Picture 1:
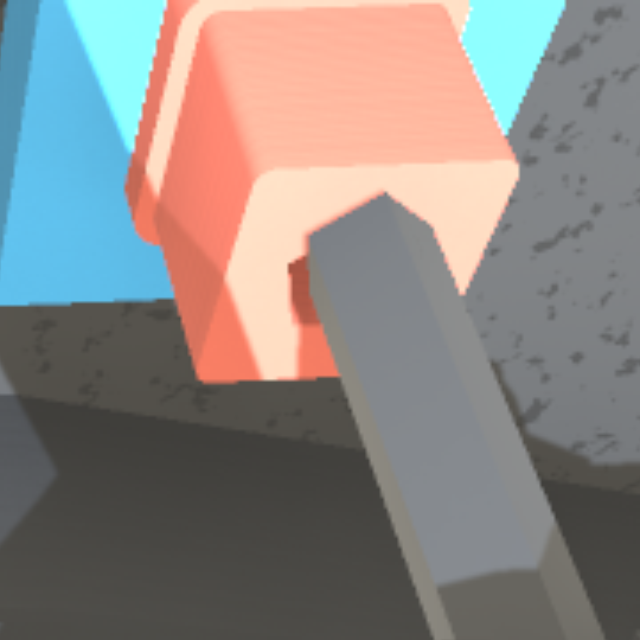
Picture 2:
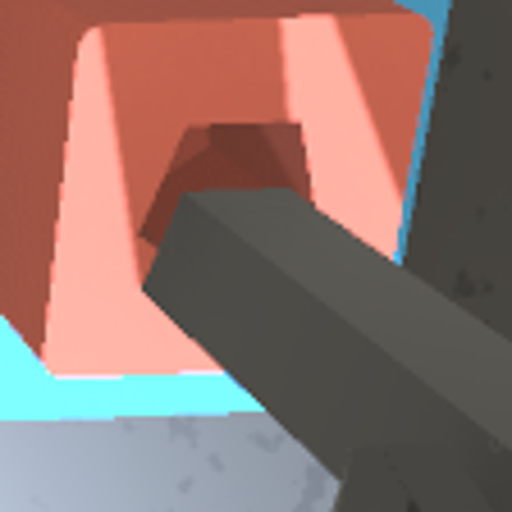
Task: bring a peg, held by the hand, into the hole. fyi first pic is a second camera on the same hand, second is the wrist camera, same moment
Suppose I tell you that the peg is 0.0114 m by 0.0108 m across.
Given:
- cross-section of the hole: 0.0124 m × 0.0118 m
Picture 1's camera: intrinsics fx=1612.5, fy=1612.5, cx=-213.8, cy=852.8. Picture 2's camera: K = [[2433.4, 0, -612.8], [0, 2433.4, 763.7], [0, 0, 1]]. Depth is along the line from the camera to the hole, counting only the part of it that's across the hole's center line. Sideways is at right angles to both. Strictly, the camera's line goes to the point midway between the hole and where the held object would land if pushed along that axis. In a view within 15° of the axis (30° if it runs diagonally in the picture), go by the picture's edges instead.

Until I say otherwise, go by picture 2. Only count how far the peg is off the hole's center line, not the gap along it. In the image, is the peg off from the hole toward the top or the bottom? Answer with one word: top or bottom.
bottom
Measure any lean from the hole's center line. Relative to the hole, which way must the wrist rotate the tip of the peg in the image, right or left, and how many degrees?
Left, 2 degrees
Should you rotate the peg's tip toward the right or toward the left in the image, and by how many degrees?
Toward the left, 2°
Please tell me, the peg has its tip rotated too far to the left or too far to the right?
Too far to the right.
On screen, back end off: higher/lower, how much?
Higher, 2°
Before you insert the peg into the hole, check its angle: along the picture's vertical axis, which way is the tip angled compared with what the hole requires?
Down
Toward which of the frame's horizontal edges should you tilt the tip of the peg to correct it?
Toward the top edge
